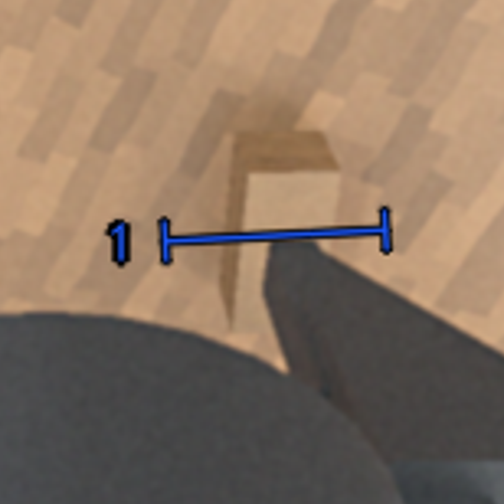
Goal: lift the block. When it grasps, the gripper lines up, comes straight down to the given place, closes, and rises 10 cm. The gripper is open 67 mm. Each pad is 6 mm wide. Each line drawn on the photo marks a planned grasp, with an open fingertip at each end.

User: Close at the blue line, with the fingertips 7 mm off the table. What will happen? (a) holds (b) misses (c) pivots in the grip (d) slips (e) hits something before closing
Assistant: a
